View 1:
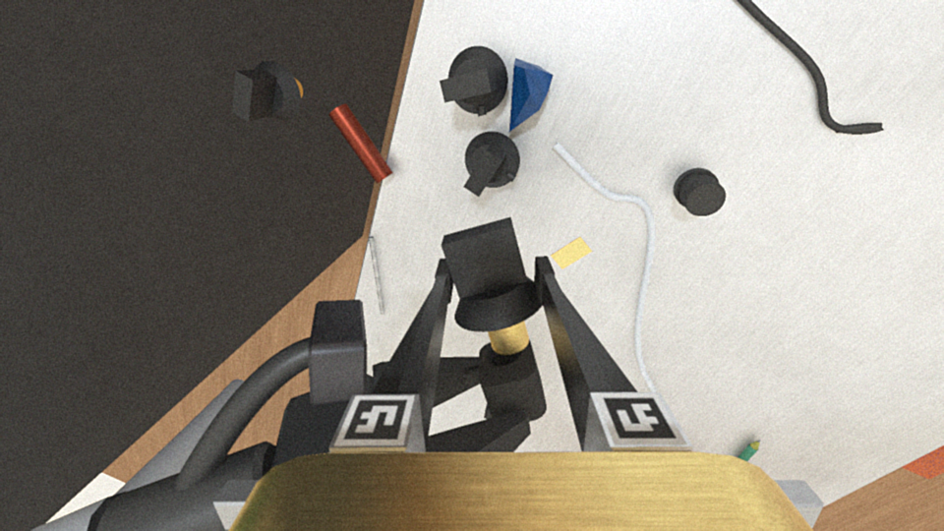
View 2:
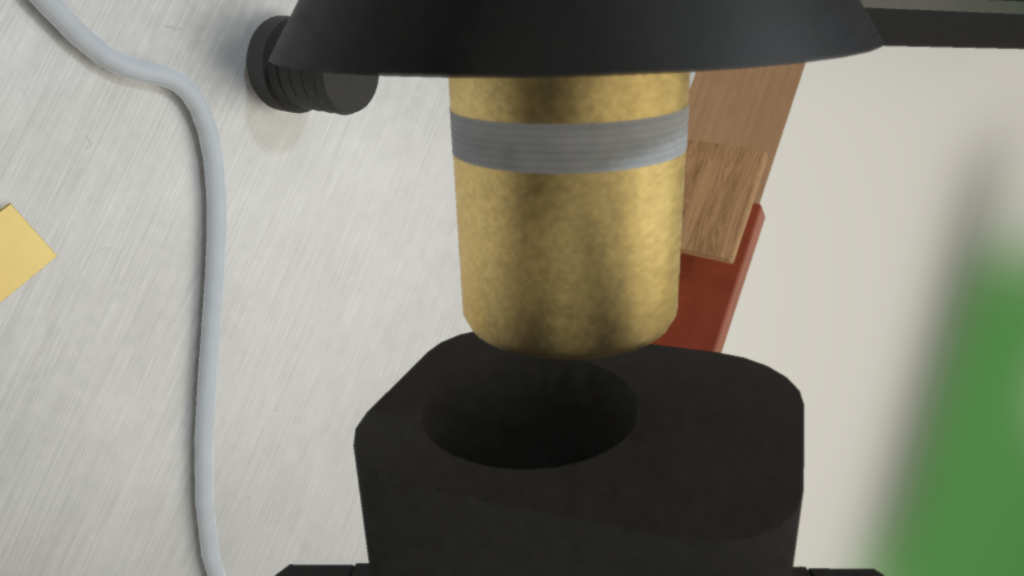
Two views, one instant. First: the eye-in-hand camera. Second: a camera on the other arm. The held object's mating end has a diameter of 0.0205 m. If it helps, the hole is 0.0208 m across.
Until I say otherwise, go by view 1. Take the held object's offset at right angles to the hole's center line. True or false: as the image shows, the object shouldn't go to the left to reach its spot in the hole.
False

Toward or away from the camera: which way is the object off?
Toward the camera

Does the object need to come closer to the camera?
No.
